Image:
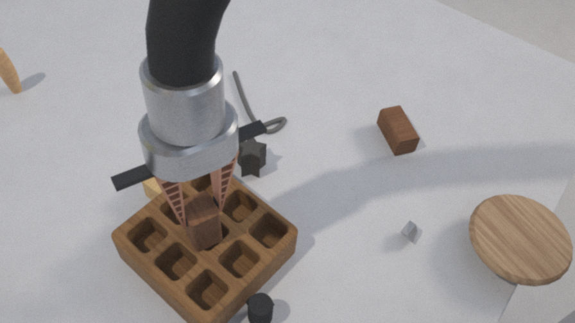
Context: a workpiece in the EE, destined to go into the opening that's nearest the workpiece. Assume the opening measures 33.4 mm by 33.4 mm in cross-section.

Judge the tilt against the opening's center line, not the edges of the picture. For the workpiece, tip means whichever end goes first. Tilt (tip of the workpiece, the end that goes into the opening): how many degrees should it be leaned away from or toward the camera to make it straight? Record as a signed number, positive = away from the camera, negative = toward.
-2.3°
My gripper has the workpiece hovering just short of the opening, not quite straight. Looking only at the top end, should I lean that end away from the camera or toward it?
Away from the camera.
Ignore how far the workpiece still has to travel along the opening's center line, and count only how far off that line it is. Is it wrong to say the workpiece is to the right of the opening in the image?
Yes
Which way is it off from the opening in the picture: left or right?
Left
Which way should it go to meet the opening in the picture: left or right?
Right
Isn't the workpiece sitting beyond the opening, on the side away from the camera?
No
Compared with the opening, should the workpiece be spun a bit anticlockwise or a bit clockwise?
anticlockwise
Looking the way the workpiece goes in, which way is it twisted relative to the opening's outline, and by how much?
Clockwise, 18.4°
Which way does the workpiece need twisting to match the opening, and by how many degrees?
Counterclockwise, 18.4°
